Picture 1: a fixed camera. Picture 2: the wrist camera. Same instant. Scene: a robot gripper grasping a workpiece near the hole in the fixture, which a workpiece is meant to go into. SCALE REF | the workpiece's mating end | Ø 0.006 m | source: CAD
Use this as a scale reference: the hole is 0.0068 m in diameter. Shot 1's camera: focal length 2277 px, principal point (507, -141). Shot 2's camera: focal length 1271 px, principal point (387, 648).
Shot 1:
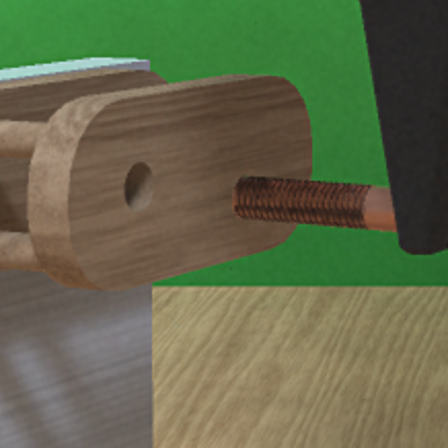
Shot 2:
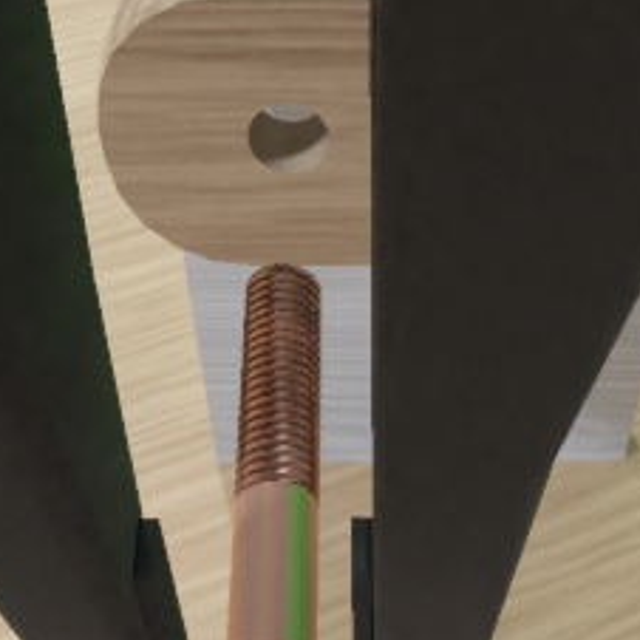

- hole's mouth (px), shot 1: (139, 187)
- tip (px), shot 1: (243, 197)
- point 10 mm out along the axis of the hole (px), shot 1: (198, 191)
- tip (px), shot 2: (284, 290)
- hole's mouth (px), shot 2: (288, 138)
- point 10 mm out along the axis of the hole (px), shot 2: (285, 221)
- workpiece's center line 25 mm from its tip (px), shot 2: (274, 559)
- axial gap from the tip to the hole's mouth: 17.3 mm
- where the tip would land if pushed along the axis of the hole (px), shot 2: (288, 142)
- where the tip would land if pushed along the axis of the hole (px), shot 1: (139, 189)

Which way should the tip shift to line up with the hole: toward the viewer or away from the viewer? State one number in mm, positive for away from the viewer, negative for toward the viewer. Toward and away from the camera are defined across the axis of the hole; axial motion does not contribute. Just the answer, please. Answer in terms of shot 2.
-0.3

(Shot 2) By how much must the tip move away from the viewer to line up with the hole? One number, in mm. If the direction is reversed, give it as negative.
-0.3

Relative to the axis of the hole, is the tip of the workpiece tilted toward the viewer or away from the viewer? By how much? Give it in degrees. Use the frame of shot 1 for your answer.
0.0°
